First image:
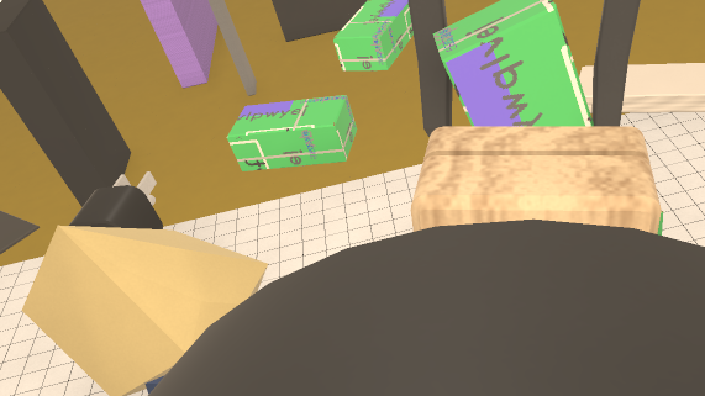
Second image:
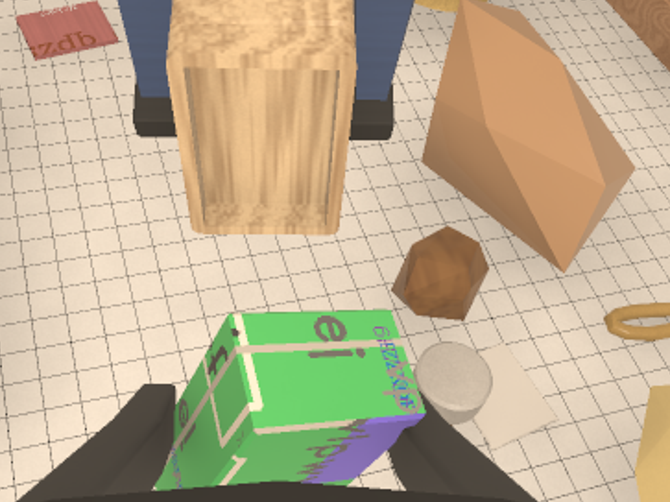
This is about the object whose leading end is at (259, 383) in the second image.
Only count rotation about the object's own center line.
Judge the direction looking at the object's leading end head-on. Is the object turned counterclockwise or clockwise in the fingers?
counterclockwise
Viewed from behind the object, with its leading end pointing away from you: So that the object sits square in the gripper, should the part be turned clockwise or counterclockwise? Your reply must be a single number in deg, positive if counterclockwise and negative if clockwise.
20
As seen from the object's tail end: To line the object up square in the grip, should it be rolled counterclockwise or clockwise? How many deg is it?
20° counterclockwise
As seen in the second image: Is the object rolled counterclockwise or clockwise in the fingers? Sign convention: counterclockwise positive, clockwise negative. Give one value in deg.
-20
